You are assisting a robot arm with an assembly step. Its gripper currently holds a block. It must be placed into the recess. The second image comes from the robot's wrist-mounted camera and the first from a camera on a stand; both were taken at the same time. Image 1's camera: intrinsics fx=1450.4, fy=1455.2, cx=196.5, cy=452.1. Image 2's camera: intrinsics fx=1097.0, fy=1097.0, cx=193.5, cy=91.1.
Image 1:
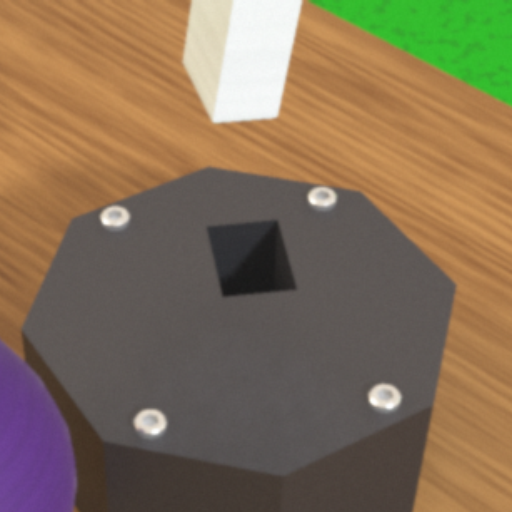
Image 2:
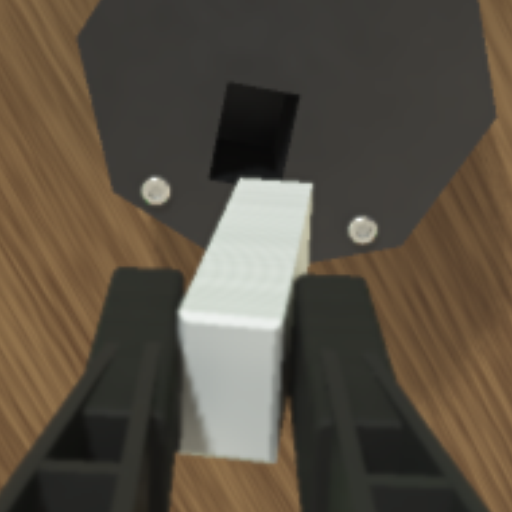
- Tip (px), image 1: (228, 92)
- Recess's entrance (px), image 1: (250, 257)
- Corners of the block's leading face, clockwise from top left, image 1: (187, 68), (241, 64), (270, 118), (215, 122)
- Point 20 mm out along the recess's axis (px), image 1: (254, 181)
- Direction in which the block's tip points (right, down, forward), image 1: [-0.13, 0.65, 0.75]
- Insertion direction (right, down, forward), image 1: [-0.01, 0.64, 0.76]
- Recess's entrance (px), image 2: (253, 137)
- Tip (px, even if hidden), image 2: (274, 230)
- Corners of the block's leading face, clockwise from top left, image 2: (245, 182), (307, 186), (302, 279), (241, 274)
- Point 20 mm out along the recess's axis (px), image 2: (255, 164)
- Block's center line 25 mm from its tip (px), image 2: (259, 280)
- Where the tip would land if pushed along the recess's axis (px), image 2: (267, 172)
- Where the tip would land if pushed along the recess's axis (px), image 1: (224, 237)
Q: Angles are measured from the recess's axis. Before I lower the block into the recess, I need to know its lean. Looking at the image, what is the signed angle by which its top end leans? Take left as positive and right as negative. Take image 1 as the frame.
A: -7°
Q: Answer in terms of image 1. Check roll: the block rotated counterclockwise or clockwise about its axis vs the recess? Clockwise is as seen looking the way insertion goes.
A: Counterclockwise
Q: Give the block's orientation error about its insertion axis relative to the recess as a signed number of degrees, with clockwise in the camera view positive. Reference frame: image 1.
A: -9°
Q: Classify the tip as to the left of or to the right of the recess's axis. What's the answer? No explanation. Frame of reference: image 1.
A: Left
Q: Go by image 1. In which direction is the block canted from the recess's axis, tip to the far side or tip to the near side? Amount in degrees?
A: Near side, 1°
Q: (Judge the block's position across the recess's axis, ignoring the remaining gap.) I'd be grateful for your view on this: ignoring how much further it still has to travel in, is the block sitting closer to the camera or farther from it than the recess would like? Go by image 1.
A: farther
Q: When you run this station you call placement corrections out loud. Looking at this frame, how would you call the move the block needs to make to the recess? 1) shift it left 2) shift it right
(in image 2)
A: 1
